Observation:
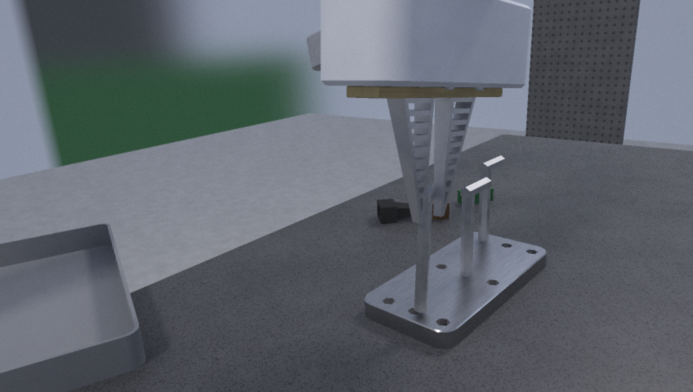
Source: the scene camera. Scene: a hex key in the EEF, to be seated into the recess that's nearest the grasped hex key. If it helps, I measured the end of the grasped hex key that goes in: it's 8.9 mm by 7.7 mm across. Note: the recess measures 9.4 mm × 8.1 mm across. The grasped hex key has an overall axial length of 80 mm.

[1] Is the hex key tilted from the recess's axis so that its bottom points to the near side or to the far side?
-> near side
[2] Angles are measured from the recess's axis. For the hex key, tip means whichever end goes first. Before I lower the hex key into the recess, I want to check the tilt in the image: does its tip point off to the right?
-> No
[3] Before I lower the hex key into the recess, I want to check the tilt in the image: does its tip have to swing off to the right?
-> Yes
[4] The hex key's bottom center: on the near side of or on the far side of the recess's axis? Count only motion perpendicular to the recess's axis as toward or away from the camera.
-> near side
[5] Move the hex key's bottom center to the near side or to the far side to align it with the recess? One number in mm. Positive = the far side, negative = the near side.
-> 3.0
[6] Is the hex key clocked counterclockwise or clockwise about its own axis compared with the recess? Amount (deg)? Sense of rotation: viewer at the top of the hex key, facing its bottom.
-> Can't tell exactly from this view: somewhere between 5° counterclockwise and 39° counterclockwise. A closer look or another angle would help.
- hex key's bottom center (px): (420, 310)
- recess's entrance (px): (414, 311)
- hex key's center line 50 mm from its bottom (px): (424, 237)
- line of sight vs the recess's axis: 59°
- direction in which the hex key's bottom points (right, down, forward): [-0.01, 0.98, 0.21]
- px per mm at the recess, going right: 1.5
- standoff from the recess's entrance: 2.4 mm
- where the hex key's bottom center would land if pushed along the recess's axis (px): (420, 313)
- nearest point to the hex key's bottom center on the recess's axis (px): (414, 307)
